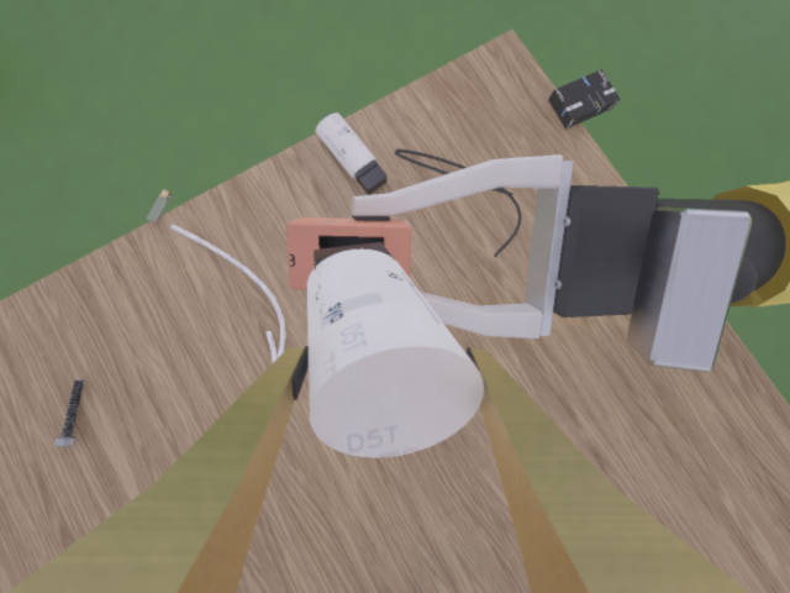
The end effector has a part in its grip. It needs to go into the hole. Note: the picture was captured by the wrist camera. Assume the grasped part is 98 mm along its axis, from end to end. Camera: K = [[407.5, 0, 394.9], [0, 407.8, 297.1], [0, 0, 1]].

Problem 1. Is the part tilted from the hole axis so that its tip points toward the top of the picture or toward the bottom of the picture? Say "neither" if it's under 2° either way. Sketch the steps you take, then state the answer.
Tip at (349, 264)
50 mm back along its center line: (366, 310)
If it were straight, that would be at (333, 296)
The difference has a component of 15.1 px toward the bottom of the picture
At about 3.16 px/mm, that's 15.1 / 3.16 = 4.8 mm
Its back end leans asin(4.8 / 50) = 6° that way, so its tip points toward the top of the picture
So: Up
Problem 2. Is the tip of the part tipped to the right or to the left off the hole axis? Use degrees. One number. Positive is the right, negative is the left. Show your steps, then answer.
Tip at (349, 264)
50 mm back along its center line: (366, 310)
If it were straight, that would be at (333, 296)
The difference has a component of 31.6 px to the right
At about 3.3 px/mm, that's 31.6 / 3.3 = 9.6 mm
Its back end leans asin(9.6 / 50) = 11° that way, so its tip points to the left
So: -11
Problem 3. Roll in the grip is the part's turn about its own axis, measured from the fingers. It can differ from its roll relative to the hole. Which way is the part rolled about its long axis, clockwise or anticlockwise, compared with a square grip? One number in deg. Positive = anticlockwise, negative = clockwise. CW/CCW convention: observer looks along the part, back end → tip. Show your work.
Across its tip, its midline runs from (317, 268) to (380, 260)
Square in the fingers, that would run from (317, 265) to (380, 263)
So it's rolled about 5° anticlockwise
So: 5
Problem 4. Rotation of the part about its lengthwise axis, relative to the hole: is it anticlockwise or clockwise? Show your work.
Across its tip, its midline runs from (317, 268) to (380, 260)
Matched to the hole, that would run from (317, 265) to (380, 263)
So it's rolled about 6° anticlockwise
So: Anticlockwise
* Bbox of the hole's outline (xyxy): [318, 235, 384, 276]
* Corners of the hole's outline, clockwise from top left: (318, 235), (384, 236), (383, 276), (319, 275)
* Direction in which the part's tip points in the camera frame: [-0.20, -0.36, 0.91]
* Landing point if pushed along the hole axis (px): (353, 255)
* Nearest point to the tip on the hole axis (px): (347, 264)
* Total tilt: 12°
